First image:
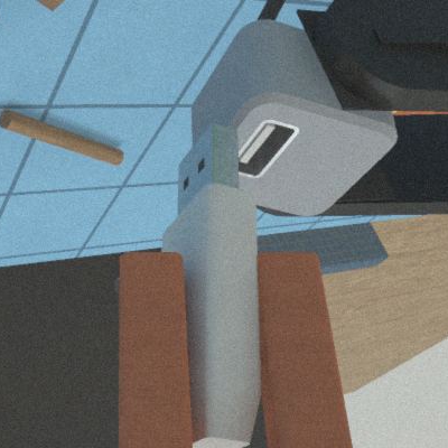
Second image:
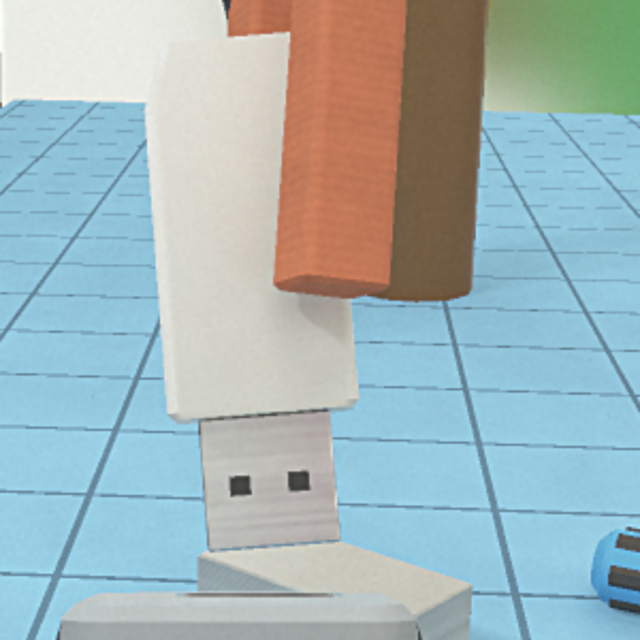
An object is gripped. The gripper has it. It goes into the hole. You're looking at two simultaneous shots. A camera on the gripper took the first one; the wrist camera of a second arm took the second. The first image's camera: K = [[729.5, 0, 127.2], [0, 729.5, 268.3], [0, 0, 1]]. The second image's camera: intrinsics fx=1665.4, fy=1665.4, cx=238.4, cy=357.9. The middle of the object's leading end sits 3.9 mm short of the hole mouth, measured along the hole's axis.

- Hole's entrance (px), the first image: [261, 150]
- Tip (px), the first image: [207, 147]
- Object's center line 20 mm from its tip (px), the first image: [206, 262]
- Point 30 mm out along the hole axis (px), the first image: [276, 313]
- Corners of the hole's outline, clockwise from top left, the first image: [266, 121], [296, 129], [257, 176], [229, 169]
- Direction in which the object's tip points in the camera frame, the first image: [0.05, -0.90, 0.44]
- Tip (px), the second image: [274, 546]
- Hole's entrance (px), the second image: [259, 595]
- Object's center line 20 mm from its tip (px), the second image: [256, 328]
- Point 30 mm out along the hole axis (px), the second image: [258, 243]
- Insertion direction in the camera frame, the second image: [0.00, 0.99, -0.10]
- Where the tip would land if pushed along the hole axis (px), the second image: [274, 590]
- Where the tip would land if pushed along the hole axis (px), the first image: [206, 128]

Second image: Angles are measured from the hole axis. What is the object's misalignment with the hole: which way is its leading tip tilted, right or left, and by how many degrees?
Right, 5 degrees

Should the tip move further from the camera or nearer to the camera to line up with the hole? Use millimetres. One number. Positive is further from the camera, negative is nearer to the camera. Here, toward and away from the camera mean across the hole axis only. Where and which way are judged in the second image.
-10.7

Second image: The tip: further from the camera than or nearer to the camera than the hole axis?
Further

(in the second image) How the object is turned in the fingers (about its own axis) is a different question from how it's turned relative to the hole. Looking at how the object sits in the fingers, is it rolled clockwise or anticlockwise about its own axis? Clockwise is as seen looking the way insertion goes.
Clockwise

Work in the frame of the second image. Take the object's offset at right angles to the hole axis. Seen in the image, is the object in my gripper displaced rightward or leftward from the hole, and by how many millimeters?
Rightward, 1.4 mm

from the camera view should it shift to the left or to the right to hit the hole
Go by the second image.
to the left

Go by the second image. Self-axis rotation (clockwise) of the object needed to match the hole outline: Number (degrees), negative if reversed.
-1

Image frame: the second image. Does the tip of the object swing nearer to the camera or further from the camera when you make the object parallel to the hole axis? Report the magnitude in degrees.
0 degrees
